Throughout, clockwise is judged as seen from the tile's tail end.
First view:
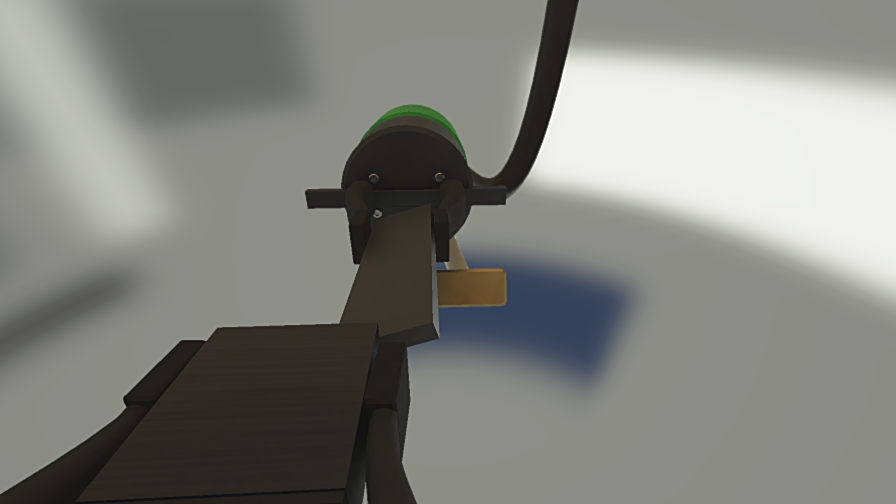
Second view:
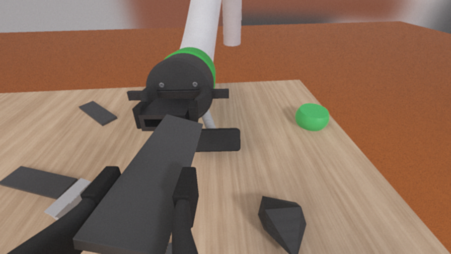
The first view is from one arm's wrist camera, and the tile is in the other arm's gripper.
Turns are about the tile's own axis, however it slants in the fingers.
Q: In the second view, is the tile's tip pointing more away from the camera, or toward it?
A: Away

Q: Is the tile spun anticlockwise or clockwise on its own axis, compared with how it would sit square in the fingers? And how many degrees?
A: Clockwise, 17°
